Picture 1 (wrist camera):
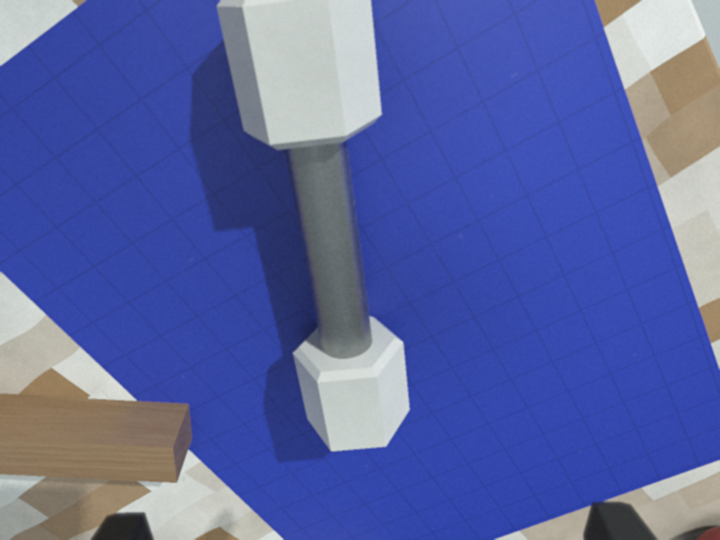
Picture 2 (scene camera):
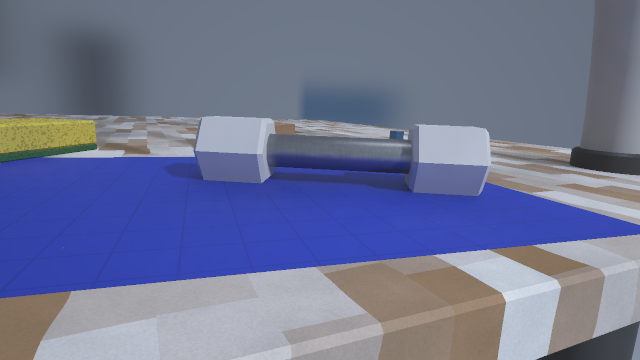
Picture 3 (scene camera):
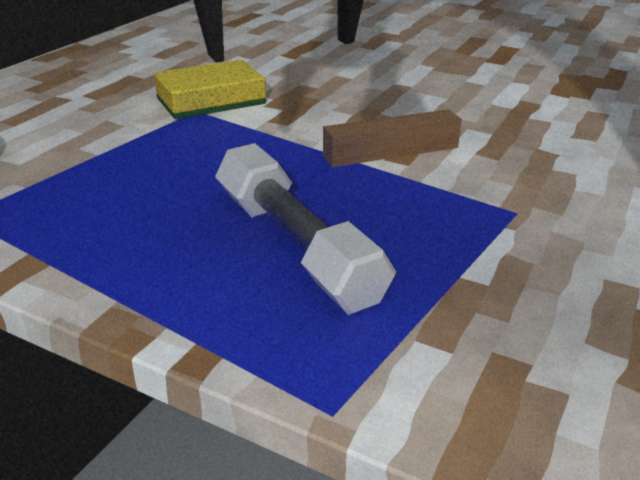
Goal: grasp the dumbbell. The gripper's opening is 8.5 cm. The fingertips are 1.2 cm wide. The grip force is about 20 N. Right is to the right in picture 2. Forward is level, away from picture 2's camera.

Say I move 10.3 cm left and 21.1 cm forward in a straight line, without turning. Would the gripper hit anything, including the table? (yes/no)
no
